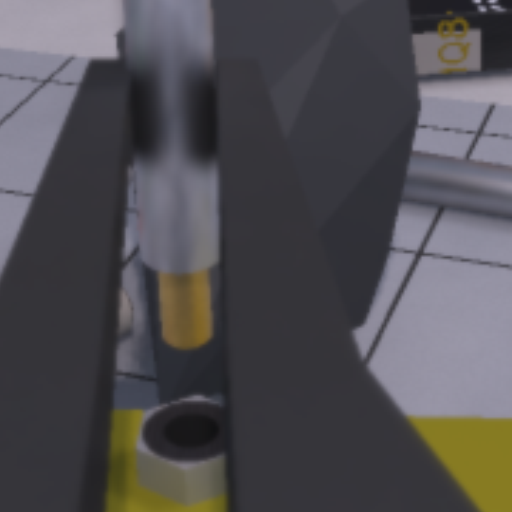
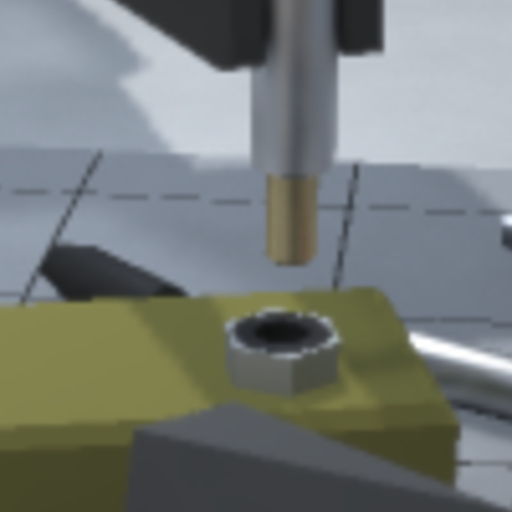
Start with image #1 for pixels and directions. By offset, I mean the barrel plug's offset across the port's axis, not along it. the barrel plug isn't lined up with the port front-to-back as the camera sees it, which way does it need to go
forward, toward the camera

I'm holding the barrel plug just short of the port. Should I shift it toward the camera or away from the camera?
I should shift it toward the camera.

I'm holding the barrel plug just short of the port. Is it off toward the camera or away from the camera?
It's off away from the camera.
